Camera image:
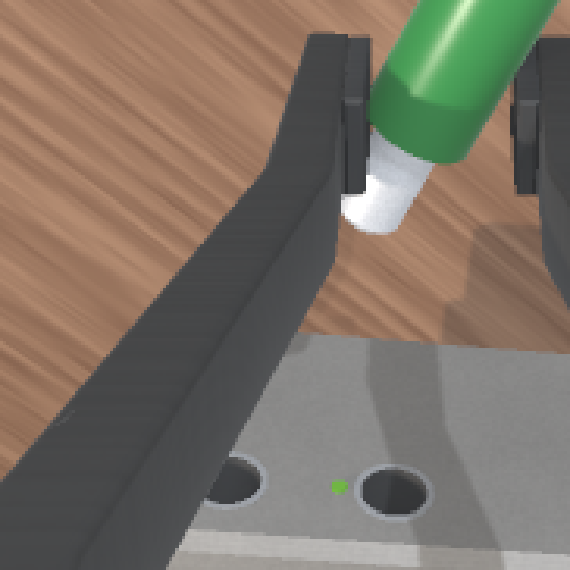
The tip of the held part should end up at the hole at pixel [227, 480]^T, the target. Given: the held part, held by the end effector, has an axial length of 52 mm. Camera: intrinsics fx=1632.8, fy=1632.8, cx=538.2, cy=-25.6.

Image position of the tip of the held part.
x=363, y=217
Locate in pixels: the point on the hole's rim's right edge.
x=261, y=481
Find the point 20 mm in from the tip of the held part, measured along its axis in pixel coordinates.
x=440, y=83
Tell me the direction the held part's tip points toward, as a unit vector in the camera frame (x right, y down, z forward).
[-0.47, 0.80, 0.37]
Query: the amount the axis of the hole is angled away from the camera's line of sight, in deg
47
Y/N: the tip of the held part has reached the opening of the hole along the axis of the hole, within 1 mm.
No
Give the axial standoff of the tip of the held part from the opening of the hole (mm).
41.8
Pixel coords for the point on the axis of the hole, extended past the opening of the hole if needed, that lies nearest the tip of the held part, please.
x=247, y=203
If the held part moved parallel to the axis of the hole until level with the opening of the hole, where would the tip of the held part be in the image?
x=333, y=491
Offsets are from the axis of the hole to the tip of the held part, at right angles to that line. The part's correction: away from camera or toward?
Away from the camera.
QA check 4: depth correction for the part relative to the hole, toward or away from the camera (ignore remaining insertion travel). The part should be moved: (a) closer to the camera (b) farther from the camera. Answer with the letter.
b
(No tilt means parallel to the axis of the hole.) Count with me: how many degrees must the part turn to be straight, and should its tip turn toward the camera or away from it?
2 degrees, toward the camera.
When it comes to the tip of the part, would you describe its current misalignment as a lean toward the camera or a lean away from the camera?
Away
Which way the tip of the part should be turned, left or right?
It should be turned to the right.
